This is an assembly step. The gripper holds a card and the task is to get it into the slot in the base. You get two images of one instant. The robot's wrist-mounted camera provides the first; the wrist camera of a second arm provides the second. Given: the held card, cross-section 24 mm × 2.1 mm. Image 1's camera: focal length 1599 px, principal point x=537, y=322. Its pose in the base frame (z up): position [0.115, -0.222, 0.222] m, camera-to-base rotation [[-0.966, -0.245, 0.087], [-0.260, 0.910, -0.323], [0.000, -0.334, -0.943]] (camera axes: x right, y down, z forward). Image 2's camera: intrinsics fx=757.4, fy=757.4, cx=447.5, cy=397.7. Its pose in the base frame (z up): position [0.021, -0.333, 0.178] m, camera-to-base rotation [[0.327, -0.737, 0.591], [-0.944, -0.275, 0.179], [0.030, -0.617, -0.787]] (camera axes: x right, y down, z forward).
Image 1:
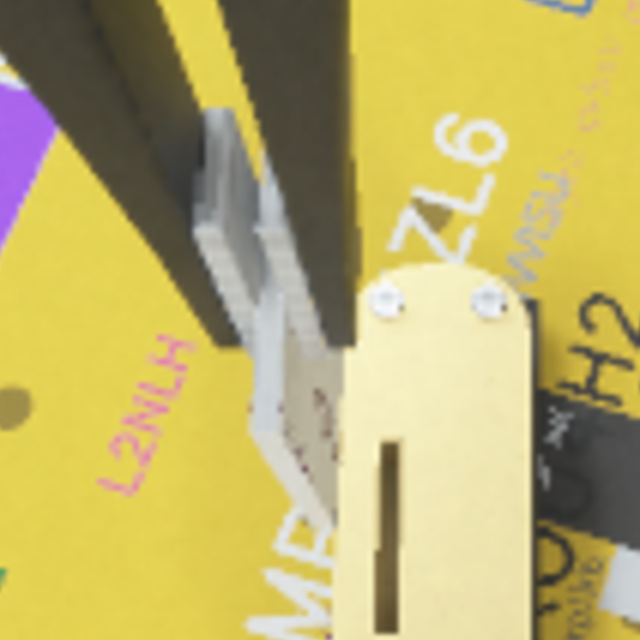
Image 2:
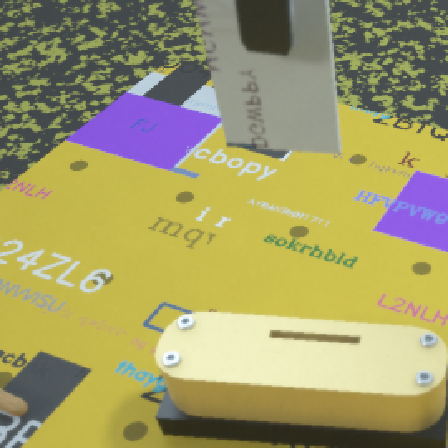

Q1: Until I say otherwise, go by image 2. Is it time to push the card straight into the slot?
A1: Yes. It's lined up and straight, so guide it straight in.
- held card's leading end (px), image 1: x=331, y=400
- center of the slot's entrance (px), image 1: x=388, y=534
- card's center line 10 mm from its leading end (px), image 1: x=316, y=367
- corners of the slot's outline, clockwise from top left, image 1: x=379, y=439, x=403, y=439, x=397, y=634, x=372, y=634
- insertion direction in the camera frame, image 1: [0.00, 0.33, 0.94]
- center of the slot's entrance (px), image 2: x=314, y=337
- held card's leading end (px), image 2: x=284, y=148
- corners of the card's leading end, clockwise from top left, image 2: x=229, y=141, x=341, y=149, x=340, y=154, x=227, y=147
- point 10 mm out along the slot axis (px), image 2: x=310, y=311
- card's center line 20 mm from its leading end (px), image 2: x=270, y=56
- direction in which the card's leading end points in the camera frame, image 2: [-0.03, 0.62, 0.78]
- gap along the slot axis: 59 mm
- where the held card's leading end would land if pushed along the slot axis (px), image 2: x=314, y=337
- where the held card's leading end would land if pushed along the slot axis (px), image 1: x=388, y=534
